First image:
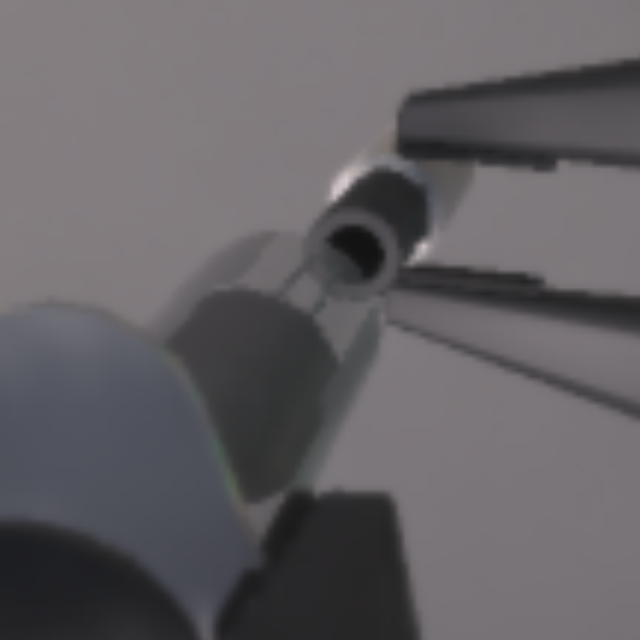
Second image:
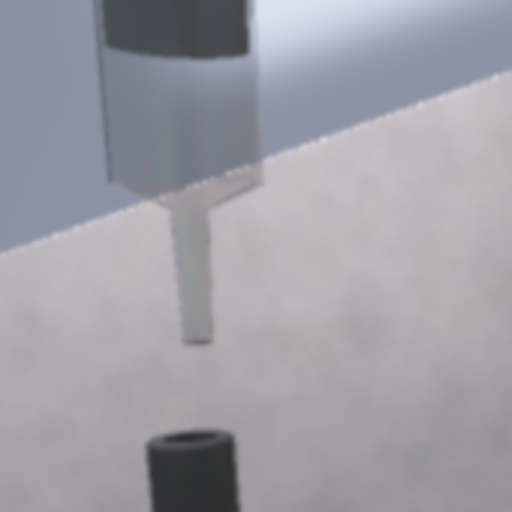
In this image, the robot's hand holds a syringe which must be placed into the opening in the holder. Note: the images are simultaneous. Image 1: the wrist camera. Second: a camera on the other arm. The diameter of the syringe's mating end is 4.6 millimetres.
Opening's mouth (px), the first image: [353, 255]
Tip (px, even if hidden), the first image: [321, 271]
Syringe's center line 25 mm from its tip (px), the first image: [267, 346]
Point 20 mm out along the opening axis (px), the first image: [308, 312]
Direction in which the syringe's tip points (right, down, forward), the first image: [-0.03, -0.19, 0.98]
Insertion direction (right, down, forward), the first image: [0.02, -0.21, 0.98]
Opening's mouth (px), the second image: [190, 437]
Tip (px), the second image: [198, 342]
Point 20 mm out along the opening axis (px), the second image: [177, 278]
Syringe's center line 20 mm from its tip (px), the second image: [187, 178]
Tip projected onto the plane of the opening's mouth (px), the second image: [205, 435]
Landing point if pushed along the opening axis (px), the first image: [346, 239]
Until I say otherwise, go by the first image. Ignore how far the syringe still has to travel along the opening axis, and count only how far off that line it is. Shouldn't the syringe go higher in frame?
No
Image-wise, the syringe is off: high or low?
High
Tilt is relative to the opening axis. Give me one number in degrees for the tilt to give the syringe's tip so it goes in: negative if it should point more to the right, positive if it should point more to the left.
-3°
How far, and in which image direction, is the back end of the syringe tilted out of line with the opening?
3° to the right
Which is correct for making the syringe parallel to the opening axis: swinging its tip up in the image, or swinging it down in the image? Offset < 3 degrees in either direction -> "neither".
neither
